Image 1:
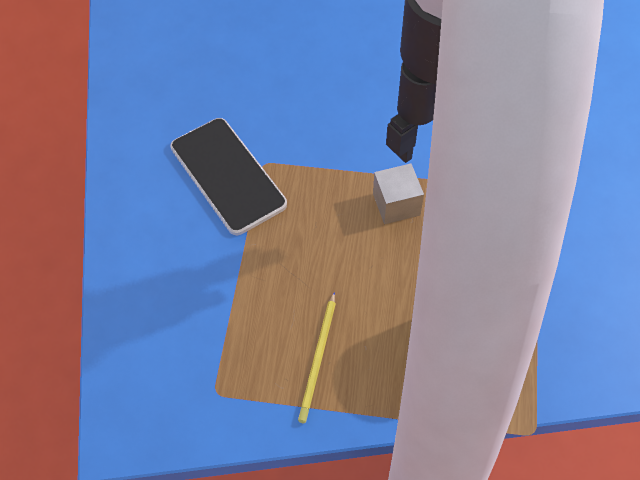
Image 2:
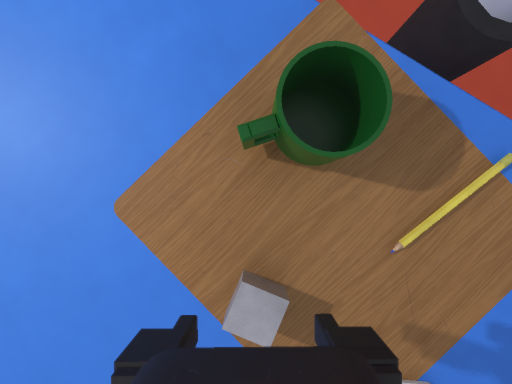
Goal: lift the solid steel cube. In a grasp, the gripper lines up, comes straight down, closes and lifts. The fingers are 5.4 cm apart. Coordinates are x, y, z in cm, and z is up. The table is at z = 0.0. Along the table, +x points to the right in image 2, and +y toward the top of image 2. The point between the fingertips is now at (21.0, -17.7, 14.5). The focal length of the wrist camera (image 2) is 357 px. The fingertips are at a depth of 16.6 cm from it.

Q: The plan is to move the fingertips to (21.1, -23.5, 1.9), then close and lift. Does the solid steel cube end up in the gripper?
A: No.
